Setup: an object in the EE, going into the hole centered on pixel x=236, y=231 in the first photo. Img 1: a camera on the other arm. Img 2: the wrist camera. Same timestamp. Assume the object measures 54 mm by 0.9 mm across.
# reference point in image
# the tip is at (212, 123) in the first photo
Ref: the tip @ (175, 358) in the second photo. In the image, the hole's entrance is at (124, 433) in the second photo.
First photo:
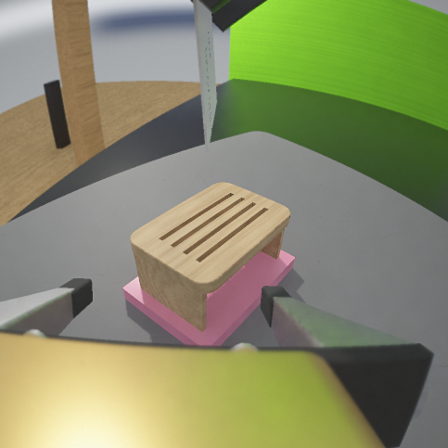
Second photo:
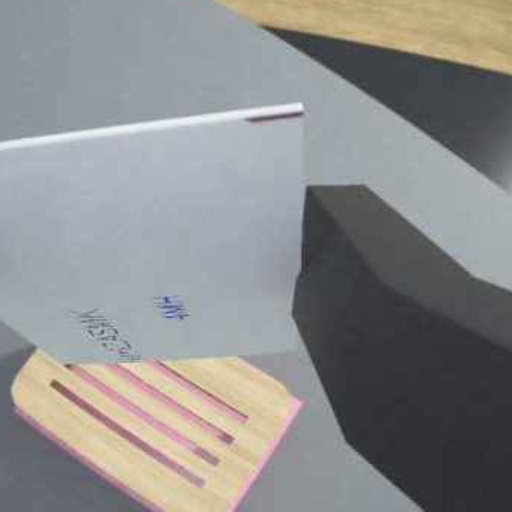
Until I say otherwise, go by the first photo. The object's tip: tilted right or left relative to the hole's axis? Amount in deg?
Right, 4 degrees
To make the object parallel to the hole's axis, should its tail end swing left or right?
Right
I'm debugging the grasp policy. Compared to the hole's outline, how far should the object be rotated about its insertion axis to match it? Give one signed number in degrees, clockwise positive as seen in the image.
35°
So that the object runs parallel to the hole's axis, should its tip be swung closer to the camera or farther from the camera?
Closer
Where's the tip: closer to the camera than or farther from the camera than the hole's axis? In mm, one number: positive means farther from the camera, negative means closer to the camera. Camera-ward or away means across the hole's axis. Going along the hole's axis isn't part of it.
+17.3
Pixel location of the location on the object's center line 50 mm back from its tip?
(204, 12)
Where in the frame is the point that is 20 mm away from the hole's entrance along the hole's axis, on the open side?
(239, 195)
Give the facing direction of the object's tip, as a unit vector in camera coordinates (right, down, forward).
[0.06, 0.60, 0.80]
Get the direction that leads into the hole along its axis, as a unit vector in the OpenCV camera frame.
[-0.01, 0.69, 0.72]
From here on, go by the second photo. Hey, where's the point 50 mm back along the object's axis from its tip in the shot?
(119, 276)
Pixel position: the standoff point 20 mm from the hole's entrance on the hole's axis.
(115, 428)
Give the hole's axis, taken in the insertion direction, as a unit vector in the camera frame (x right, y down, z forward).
[0.10, 0.50, 0.86]
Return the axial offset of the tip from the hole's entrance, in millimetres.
47.2 mm
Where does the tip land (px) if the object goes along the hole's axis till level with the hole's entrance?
(181, 388)
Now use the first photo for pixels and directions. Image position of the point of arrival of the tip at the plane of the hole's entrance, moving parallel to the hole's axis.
(210, 210)
